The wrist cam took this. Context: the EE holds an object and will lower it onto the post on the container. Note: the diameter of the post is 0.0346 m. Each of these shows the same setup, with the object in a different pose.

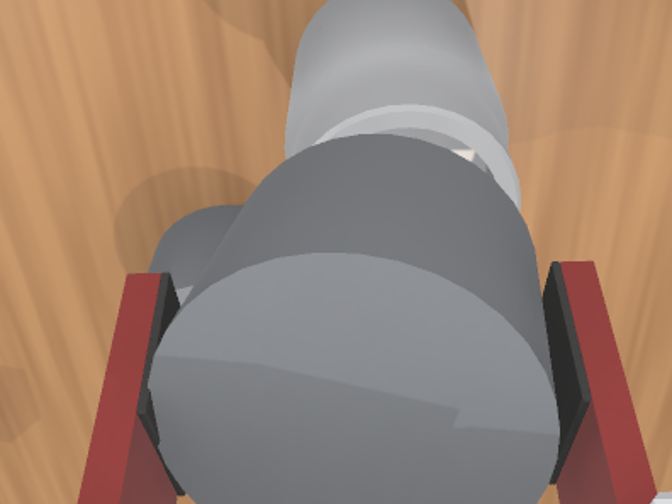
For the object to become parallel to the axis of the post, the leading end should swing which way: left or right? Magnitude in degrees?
Left, 7.6 degrees
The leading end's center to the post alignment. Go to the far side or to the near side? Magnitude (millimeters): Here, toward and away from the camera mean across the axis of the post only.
Far side, 0.4 mm
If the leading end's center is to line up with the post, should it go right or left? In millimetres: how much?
Right, 4.0 mm

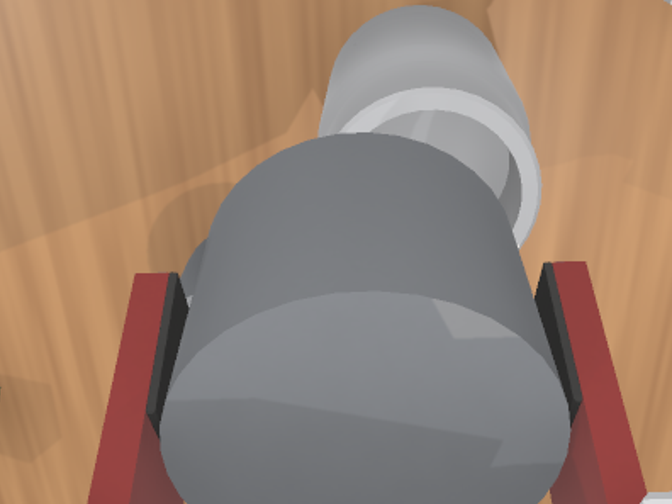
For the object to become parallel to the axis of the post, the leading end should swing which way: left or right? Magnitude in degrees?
Right, 2.1 degrees
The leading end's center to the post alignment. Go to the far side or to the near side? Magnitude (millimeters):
Near side, 0.2 mm
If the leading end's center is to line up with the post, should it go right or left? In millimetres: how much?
Right, 9.9 mm

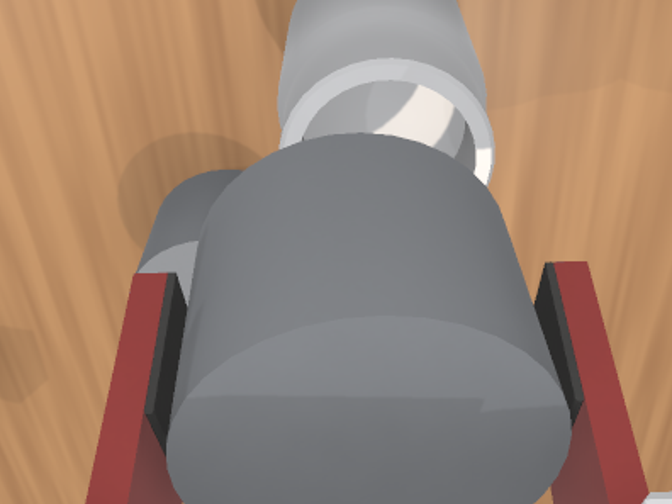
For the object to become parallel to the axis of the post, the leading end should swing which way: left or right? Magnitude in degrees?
Right, 2.5 degrees
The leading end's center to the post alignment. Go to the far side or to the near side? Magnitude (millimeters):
Far side, 0.8 mm
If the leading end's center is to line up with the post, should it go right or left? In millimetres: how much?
Right, 5.5 mm

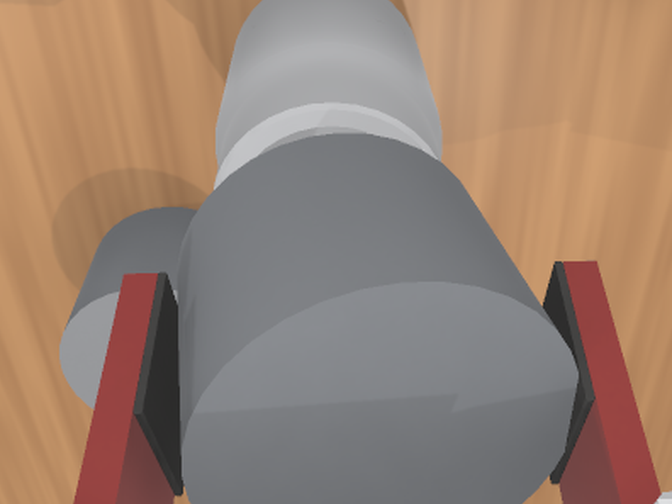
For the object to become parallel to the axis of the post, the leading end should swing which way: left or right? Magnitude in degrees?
Right, 8.9 degrees
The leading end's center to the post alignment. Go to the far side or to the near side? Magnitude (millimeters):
Far side, 0.1 mm
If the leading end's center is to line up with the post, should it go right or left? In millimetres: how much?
Left, 0.2 mm

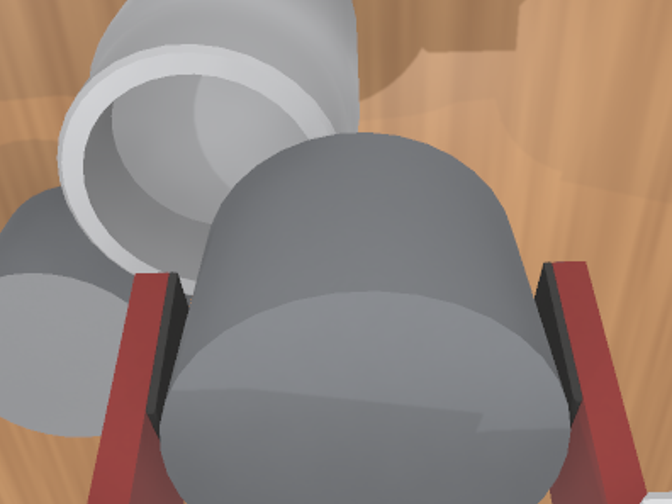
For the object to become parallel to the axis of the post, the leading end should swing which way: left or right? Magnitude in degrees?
0.0 degrees
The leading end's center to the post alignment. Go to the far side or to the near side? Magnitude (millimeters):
Near side, 9.7 mm
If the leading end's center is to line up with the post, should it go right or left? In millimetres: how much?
Left, 20.5 mm

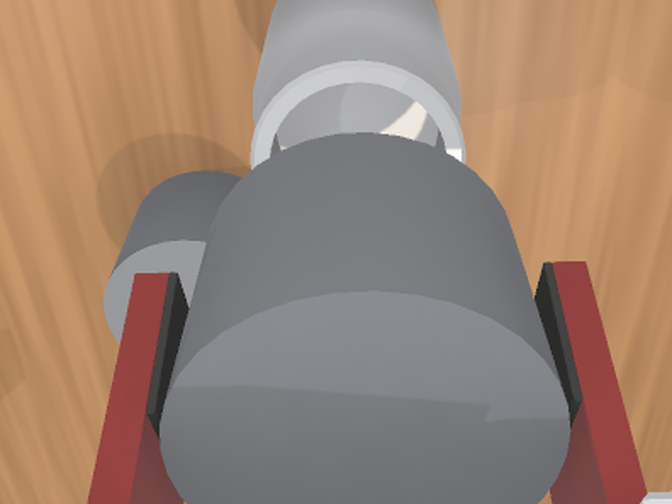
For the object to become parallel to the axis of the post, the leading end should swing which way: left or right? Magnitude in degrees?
0.0 degrees
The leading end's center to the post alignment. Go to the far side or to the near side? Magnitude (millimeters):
Far side, 0.1 mm
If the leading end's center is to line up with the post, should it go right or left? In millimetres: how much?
0.0 mm

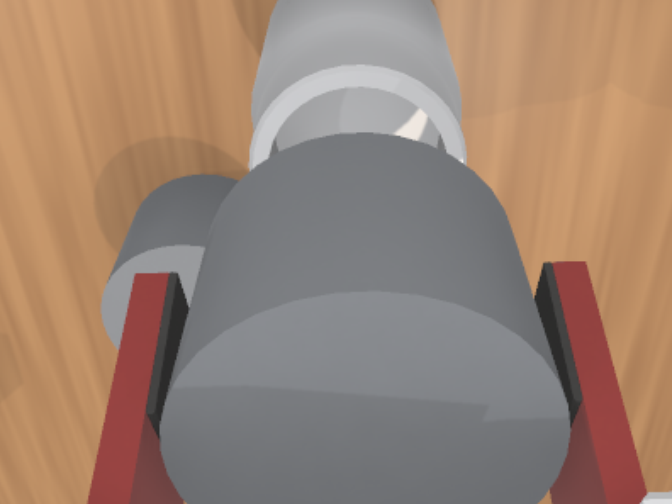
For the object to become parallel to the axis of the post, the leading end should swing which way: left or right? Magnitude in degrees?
0.0 degrees
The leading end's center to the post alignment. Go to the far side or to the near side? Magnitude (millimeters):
0.0 mm
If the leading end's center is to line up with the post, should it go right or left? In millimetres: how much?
0.0 mm

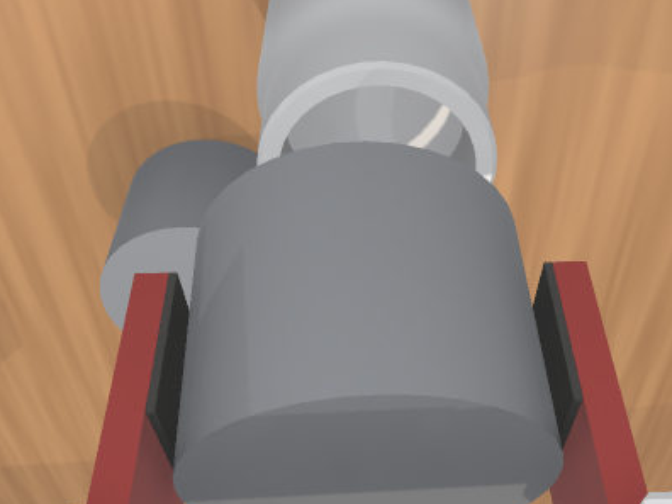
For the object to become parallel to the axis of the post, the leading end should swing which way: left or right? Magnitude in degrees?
Right, 1.1 degrees
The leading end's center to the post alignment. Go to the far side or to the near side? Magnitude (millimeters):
Far side, 0.3 mm
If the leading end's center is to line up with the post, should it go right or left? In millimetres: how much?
Right, 3.1 mm
